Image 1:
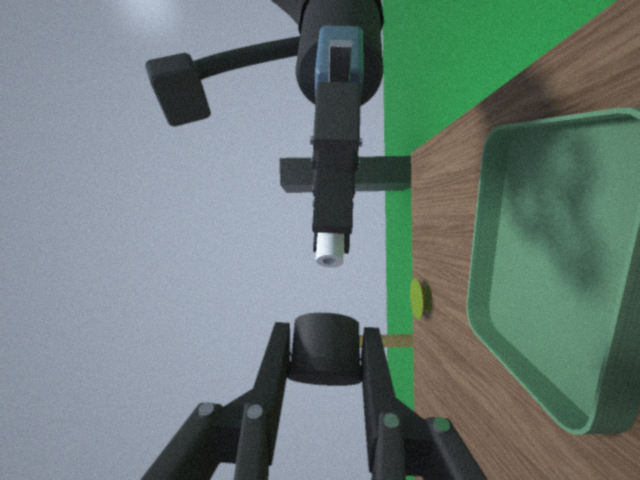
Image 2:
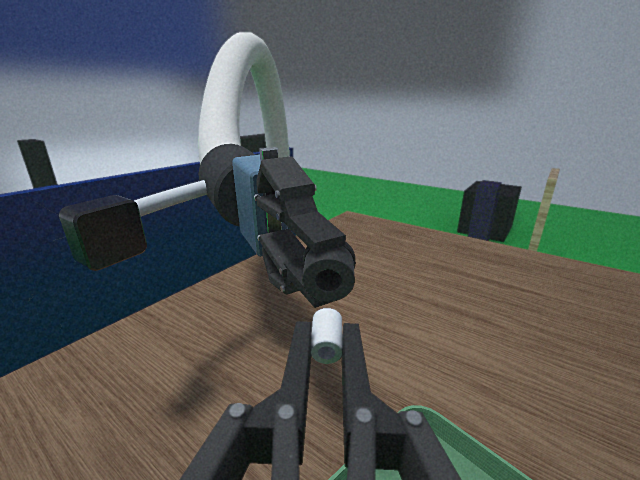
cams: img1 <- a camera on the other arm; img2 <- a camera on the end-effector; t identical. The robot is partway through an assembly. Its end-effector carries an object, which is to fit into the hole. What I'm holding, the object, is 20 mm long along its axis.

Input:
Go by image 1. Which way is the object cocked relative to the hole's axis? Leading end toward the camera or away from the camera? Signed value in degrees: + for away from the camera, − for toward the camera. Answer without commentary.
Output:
0.0
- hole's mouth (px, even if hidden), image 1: (326, 323)
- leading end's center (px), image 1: (329, 261)
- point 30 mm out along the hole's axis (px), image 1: (329, 263)
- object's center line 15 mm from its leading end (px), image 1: (331, 236)
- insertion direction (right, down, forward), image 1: [-0.06, 0.85, -0.52]
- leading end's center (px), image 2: (327, 319)
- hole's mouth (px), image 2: (328, 281)
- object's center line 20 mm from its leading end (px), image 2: (326, 352)
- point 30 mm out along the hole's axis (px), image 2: (327, 318)
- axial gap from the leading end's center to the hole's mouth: 31.2 mm
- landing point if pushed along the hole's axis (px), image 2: (328, 281)
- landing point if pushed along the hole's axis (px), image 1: (326, 323)
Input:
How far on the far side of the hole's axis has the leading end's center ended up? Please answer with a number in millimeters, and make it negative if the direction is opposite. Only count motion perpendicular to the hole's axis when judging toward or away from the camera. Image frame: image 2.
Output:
0.0
